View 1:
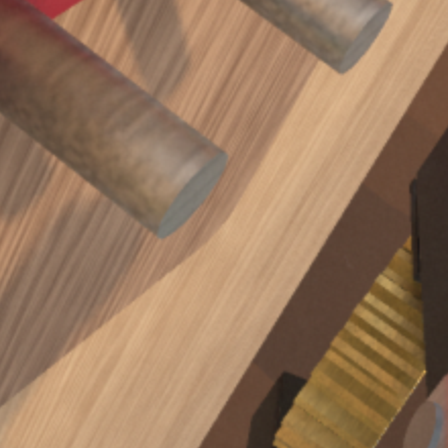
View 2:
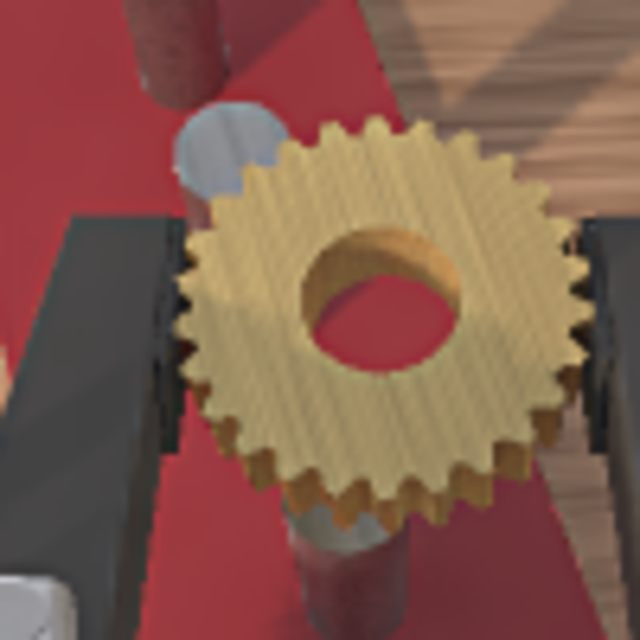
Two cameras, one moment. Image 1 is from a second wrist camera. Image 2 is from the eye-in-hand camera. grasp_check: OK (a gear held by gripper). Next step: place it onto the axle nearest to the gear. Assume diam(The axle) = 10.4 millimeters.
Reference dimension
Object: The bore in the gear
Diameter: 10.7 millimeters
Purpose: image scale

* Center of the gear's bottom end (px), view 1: (358, 324)
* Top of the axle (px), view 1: (193, 195)
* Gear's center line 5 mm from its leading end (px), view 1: (399, 354)
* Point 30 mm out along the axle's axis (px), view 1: (441, 388)
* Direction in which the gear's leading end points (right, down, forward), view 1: [-0.82, -0.55, 0.18]
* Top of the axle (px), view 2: (345, 490)
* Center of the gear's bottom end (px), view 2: (386, 344)
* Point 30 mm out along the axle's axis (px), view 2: (332, 350)
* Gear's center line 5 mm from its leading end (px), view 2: (383, 316)
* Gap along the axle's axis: 20.0 mm
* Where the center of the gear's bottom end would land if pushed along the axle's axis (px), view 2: (387, 437)
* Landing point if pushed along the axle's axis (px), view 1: (203, 203)

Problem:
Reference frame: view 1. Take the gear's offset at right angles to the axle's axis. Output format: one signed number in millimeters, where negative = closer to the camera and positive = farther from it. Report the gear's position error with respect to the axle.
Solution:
5.7

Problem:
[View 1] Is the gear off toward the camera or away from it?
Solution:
away

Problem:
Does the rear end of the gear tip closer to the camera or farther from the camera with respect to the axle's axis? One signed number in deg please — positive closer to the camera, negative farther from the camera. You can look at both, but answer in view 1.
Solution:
1

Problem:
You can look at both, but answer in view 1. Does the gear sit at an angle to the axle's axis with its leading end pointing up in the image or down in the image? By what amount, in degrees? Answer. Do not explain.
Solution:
2° down

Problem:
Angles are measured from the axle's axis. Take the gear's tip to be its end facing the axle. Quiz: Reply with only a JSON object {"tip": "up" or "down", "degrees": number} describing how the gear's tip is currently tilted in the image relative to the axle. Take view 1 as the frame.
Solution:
{"tip": "down", "degrees": 2}

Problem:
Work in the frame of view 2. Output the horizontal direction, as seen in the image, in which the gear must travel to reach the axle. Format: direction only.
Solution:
left

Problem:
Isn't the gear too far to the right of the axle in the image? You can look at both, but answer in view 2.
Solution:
Yes

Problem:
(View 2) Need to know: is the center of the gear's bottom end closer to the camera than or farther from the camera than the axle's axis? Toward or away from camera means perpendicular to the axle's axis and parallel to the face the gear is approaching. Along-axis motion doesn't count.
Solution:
Farther

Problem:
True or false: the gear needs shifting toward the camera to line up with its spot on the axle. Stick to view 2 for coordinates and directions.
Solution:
True
